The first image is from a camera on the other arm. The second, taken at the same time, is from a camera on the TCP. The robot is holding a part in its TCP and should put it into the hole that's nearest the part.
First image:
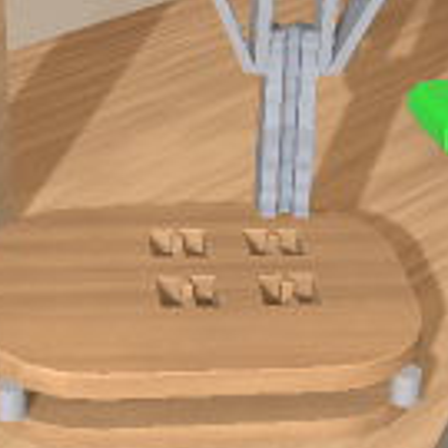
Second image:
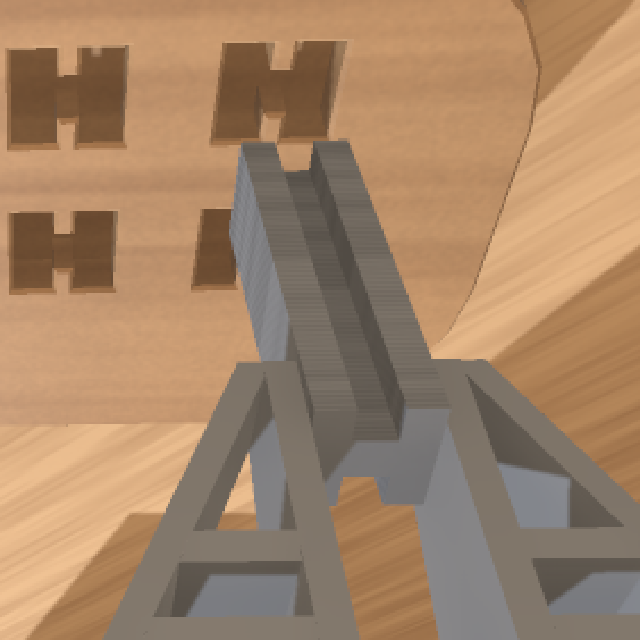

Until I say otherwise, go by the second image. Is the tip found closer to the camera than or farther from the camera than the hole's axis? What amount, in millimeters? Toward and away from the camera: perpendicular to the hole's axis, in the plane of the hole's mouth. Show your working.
The second image: tip at [287, 187], hole at [278, 94]
The first image: tip at [280, 209], hole at [274, 241]
Let g be the gap along the axis, d the offset away from the second image's camera, and s the offset to the right in the second image
s ≈ -0.9 mm
In the second image it looks 7.5 mm out along the axis: 0.62 g + 0.78 d = 7.5
In the first image it looks 5.9 mm out along the axis: 0.89 g - 0.41 d + 0.21 s = 5.9
Solving: g = 8.3 mm, d = 3.1 mm
=> 3.1 mm farther
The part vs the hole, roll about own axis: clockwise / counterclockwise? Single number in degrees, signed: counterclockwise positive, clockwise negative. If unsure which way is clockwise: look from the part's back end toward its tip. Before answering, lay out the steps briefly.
Across its tip, its midline runs from [234, 188] to [339, 186]
Matched to the hole, that would run from [234, 189] to [339, 186]
So it's rolled about 0°
=> 0
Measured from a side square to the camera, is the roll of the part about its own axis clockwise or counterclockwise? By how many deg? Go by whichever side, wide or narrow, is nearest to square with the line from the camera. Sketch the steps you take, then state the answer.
Across its tip, its midline runs from [234, 188] to [339, 186]
Square to the camera, that would run from [236, 205] to [338, 169]
So it's rolled about 22° clockwise
=> 22° clockwise
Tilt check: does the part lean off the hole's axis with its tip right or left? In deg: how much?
3° left
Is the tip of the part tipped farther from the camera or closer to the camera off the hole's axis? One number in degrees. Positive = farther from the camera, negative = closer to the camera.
8
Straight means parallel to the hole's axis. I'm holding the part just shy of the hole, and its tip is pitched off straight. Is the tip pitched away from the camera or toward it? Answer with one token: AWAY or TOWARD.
AWAY
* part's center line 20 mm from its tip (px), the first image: [286, 102]
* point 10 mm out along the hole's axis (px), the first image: [278, 193]
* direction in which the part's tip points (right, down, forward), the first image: [-0.07, 0.92, 0.38]
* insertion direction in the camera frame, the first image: [-0.08, 0.86, 0.51]
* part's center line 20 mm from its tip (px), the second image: [332, 334]
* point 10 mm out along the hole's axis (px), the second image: [294, 171]
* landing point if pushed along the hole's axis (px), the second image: [274, 124]
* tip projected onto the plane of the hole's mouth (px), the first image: [277, 249]
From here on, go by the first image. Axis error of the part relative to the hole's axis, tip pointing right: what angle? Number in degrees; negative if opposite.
1
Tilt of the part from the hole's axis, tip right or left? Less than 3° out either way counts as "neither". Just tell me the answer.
neither
